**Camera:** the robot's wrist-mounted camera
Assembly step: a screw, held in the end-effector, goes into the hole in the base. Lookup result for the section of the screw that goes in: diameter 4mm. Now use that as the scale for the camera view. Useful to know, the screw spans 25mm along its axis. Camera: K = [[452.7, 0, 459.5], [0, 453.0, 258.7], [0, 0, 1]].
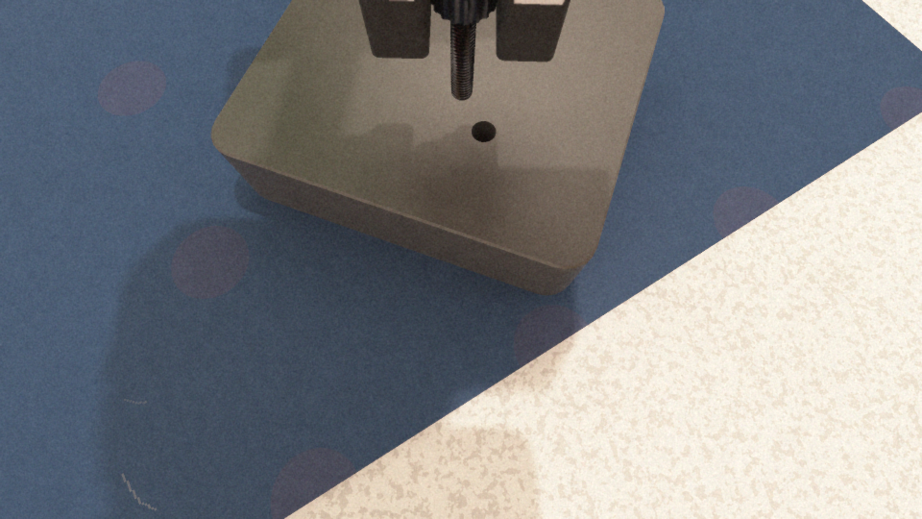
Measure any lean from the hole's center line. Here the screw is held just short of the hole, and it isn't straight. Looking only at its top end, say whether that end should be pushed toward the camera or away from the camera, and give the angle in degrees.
Away from the camera, 4°
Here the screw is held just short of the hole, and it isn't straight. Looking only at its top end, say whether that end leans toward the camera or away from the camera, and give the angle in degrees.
Toward the camera, 4°
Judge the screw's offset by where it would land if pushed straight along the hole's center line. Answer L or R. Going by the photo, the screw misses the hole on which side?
L
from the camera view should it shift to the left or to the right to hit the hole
to the right
